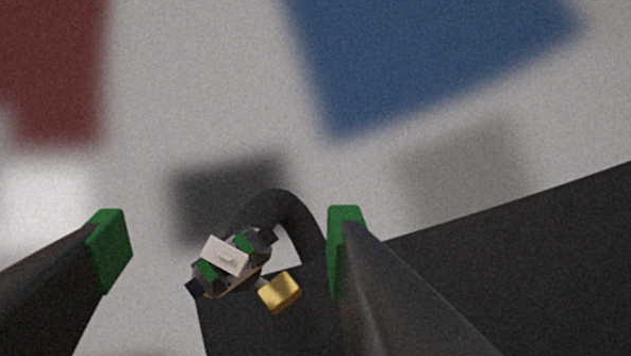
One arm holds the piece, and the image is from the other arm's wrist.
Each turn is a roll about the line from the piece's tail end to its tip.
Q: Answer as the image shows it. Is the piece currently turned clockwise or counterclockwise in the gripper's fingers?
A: Counterclockwise
